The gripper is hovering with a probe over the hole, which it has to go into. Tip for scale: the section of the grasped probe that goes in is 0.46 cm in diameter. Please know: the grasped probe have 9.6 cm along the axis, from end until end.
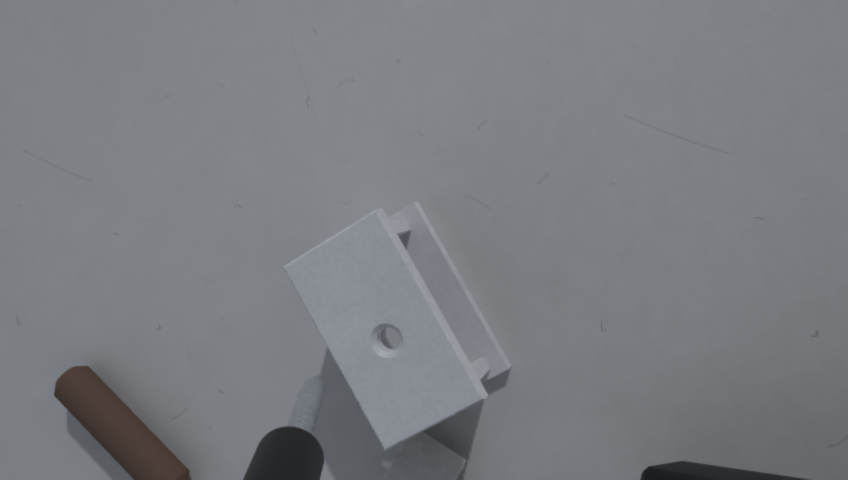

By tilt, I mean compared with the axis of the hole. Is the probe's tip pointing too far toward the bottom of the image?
No
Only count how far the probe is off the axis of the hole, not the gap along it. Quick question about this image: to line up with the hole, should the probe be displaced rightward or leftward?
It should be displaced rightward.
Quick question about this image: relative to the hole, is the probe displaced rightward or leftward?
It's displaced leftward.
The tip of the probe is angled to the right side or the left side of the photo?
It is angled to the left side.
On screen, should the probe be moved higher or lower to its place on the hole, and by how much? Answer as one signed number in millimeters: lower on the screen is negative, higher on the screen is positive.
+8 mm
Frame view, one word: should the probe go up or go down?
up
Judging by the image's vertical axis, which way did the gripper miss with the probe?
Down
